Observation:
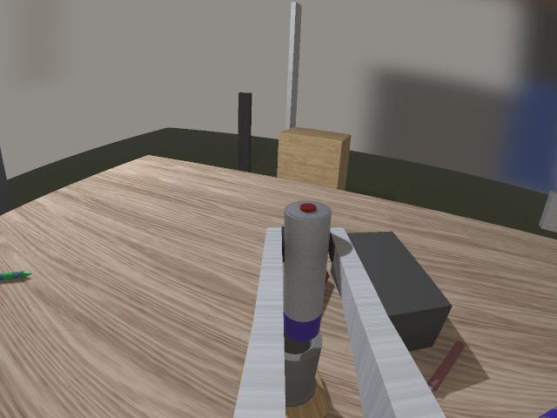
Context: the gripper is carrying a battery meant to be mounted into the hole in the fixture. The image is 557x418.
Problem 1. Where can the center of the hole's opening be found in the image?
(294, 339)

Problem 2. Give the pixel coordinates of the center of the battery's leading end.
(301, 328)

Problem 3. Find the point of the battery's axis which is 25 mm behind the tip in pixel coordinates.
(303, 290)

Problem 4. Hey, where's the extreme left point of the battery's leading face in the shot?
(283, 326)

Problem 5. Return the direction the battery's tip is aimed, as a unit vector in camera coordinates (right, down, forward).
[0.00, 0.91, 0.42]

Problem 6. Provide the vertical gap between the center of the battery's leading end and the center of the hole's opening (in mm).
12 mm

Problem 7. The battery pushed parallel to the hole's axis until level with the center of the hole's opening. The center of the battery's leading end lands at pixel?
(299, 343)

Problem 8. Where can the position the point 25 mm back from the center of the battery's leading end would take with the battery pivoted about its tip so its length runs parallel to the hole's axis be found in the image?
(306, 290)

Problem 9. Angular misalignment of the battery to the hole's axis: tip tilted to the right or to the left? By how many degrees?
Right, 2 degrees

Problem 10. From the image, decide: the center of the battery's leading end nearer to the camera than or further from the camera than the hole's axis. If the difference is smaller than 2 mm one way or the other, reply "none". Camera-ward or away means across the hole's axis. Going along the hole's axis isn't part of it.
Nearer

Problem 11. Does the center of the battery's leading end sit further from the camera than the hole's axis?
No
